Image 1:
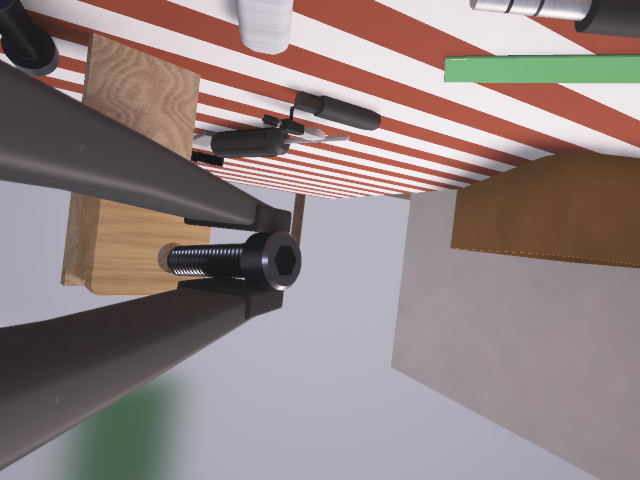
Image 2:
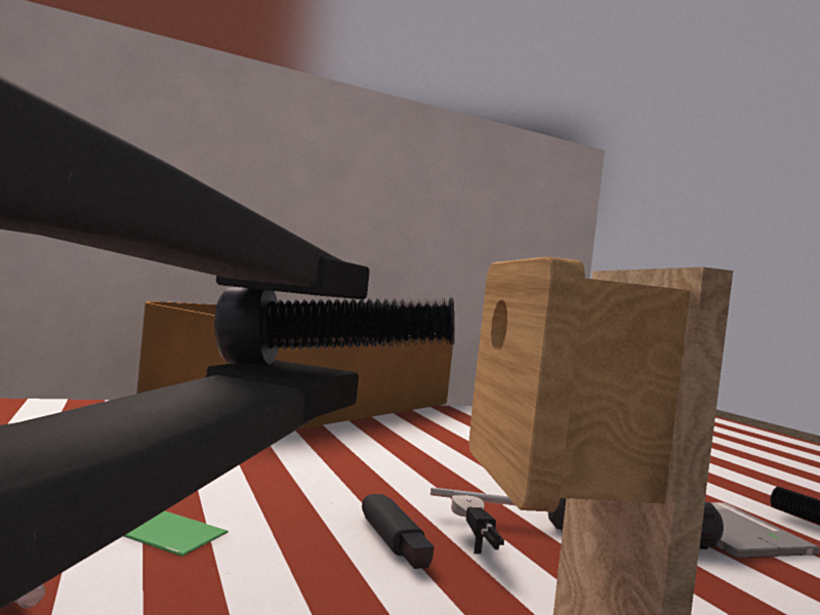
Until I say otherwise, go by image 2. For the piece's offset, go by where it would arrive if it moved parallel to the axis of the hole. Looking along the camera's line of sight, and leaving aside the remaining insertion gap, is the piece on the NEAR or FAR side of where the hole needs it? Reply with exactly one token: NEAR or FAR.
NEAR
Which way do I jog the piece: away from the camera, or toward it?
away
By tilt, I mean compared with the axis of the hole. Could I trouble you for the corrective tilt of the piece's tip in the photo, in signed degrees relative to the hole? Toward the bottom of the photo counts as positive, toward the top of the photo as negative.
+7°
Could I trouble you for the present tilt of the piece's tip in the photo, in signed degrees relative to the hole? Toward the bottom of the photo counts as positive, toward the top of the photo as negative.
-7°
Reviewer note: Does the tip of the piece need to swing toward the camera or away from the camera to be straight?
The tip needs to swing 10° away from the camera.
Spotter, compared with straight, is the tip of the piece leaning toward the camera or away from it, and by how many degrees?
Toward the camera, 10°
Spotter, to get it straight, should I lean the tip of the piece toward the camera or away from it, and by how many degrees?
Away from the camera, 10°
